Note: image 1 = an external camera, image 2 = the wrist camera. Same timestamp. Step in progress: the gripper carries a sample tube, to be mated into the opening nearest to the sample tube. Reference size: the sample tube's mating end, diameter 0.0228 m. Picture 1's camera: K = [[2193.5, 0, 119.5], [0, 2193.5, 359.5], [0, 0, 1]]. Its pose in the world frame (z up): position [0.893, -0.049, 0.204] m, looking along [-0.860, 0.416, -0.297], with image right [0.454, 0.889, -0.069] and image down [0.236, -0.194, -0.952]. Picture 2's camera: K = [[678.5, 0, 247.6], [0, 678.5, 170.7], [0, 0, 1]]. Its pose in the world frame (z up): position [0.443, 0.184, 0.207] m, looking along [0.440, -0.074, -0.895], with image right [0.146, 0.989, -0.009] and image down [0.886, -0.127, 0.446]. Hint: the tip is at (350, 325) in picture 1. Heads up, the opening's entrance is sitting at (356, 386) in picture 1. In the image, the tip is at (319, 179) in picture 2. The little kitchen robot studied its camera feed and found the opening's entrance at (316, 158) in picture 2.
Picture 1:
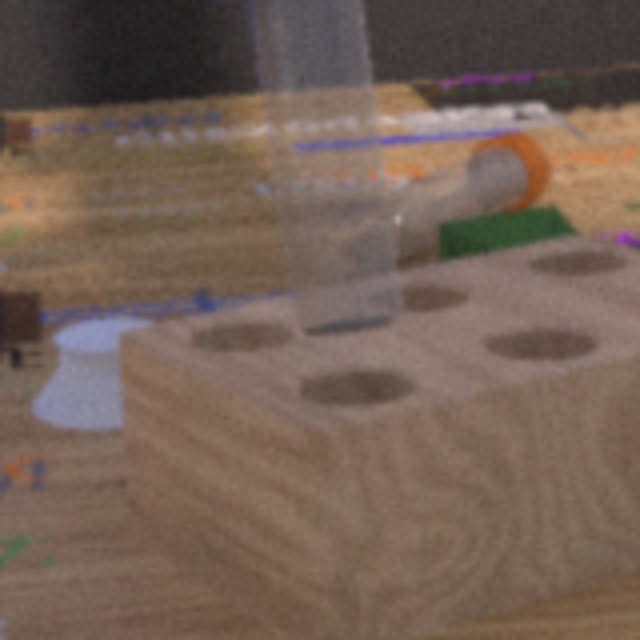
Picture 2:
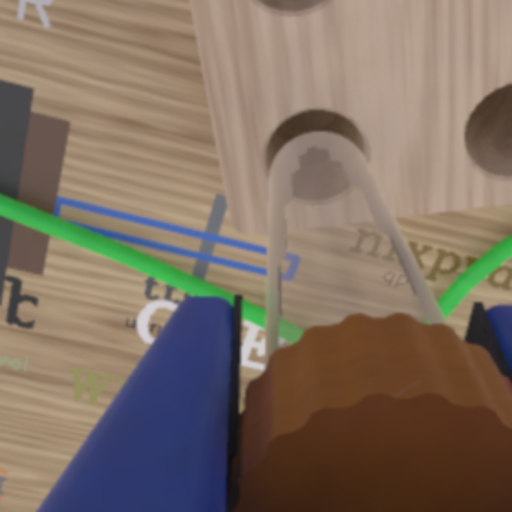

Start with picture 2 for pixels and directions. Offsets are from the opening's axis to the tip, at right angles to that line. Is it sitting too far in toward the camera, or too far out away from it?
Too far in toward the camera
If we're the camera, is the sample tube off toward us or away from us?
toward us
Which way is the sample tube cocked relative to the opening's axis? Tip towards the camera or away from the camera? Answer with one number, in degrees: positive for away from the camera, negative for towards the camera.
10
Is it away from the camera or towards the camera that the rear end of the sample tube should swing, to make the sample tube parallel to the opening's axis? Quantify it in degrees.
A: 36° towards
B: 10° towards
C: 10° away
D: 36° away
C
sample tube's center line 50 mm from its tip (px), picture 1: (317, 89)
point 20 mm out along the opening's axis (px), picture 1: (352, 295)
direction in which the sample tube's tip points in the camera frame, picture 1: [0.15, 0.98, 0.14]
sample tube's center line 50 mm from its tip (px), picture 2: (339, 272)
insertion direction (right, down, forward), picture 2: [0.01, -0.45, 0.89]
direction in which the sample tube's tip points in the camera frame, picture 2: [0.04, -0.28, 0.96]
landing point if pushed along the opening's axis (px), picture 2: (314, 154)
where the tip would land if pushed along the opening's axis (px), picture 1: (352, 385)
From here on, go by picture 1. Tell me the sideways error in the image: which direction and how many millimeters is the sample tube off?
Left, 1 mm
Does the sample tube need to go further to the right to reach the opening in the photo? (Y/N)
Y
